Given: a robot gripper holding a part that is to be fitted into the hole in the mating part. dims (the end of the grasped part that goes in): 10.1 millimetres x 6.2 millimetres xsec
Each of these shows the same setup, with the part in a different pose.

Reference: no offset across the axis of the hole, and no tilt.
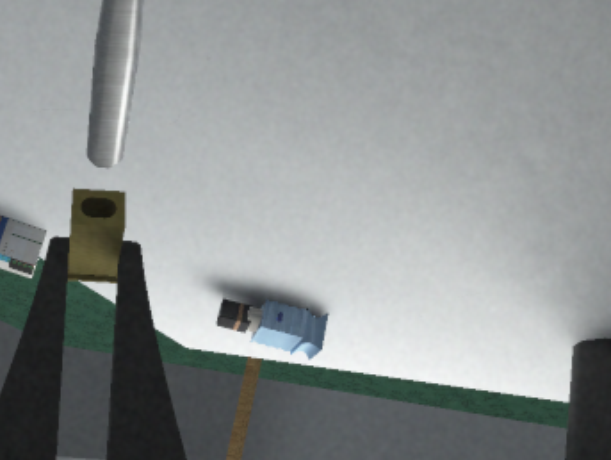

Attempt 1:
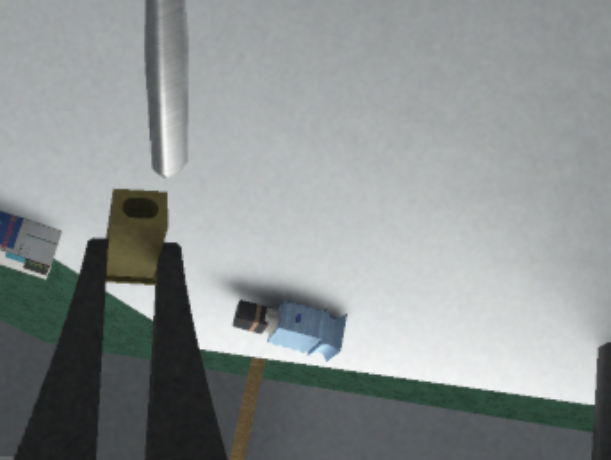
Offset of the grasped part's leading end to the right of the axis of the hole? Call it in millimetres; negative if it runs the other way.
5.7
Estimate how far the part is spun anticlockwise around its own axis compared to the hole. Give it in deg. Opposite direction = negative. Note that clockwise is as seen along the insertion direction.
25.9
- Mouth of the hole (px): (140, 208)

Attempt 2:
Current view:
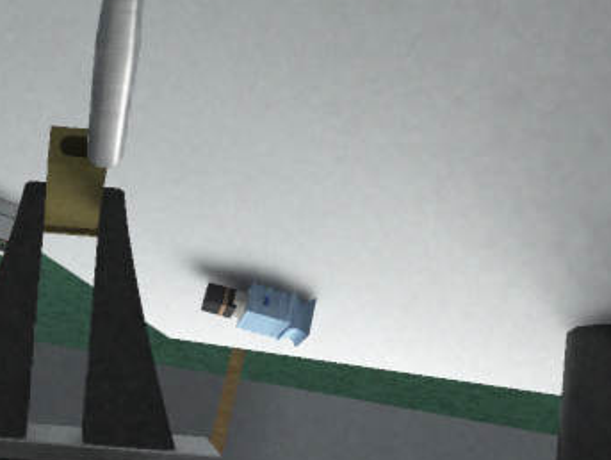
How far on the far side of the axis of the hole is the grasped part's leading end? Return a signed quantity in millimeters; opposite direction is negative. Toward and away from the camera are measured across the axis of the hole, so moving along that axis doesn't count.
-4.5
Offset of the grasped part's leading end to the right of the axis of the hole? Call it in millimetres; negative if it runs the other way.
7.6
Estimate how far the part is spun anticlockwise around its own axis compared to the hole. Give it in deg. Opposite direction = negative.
0.5
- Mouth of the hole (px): (78, 146)

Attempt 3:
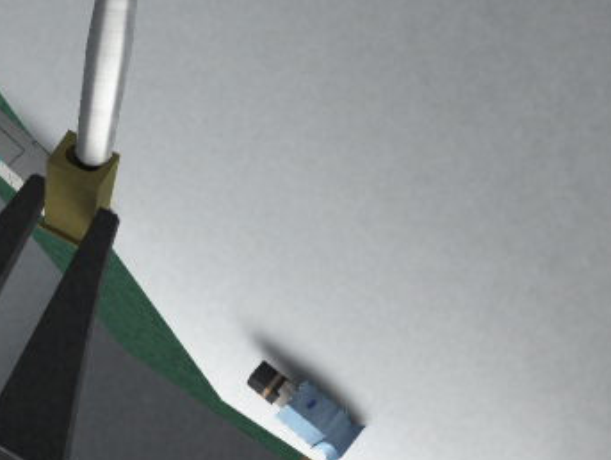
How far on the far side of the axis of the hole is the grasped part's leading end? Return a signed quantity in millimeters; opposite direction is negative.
-1.5
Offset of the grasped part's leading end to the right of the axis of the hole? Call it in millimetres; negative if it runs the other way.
2.5
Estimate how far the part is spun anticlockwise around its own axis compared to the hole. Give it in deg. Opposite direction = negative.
26.2
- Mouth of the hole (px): (83, 157)

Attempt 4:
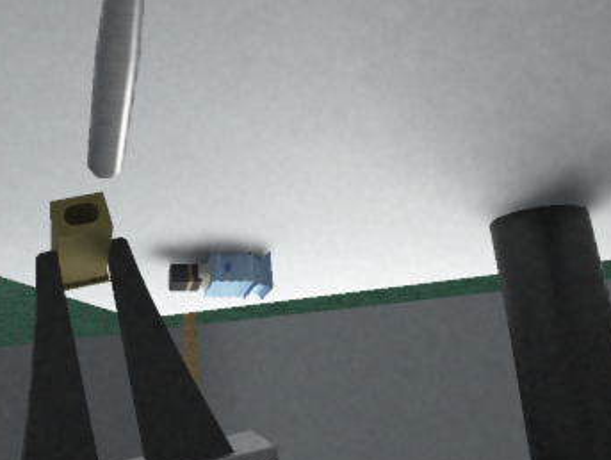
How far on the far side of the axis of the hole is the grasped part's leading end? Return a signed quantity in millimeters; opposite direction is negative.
0.7
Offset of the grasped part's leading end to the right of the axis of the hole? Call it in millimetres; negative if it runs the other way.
5.4
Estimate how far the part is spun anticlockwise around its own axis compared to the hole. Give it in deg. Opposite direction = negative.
-16.4
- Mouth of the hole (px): (81, 214)

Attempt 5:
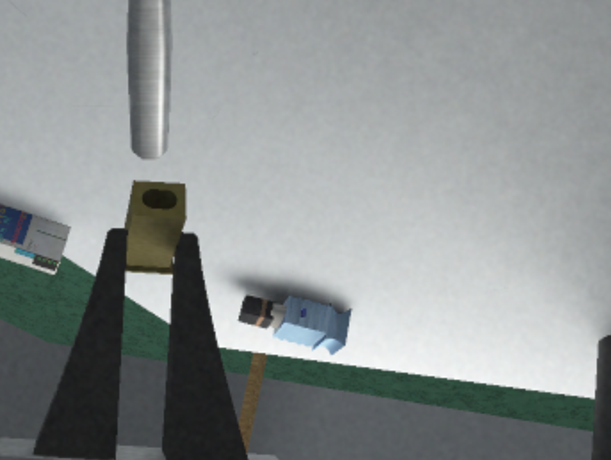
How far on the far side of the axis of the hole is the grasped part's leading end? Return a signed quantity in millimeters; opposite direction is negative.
-3.7
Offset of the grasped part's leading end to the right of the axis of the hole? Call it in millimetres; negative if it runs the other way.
-6.0
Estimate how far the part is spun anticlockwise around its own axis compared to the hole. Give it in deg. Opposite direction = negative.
0.0
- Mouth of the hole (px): (159, 199)

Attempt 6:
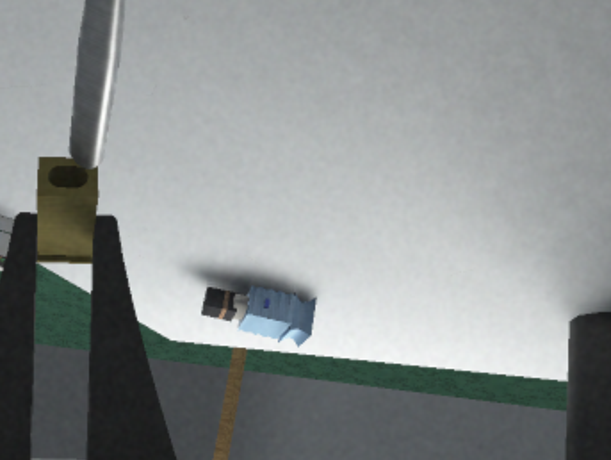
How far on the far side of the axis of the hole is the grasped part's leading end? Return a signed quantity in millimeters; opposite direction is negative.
4.7
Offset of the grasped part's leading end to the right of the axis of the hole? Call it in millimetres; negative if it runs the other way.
4.4
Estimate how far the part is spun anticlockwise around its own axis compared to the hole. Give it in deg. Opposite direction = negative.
-30.1
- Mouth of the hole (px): (67, 176)

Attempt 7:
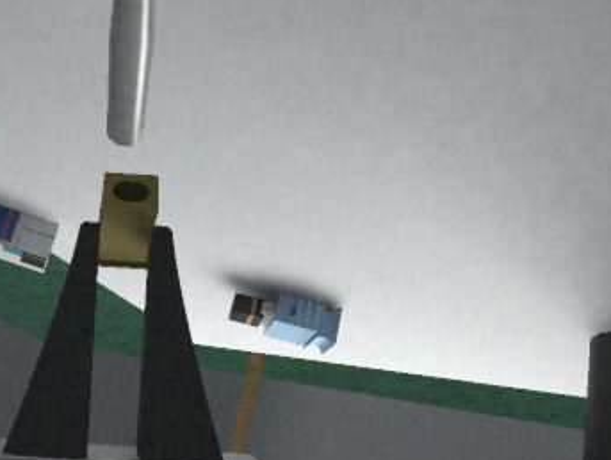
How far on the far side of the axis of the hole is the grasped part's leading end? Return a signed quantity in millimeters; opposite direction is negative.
2.7
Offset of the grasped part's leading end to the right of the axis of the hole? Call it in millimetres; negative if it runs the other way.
-4.6
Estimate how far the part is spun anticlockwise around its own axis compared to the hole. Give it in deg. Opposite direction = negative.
-7.7
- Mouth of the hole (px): (131, 191)
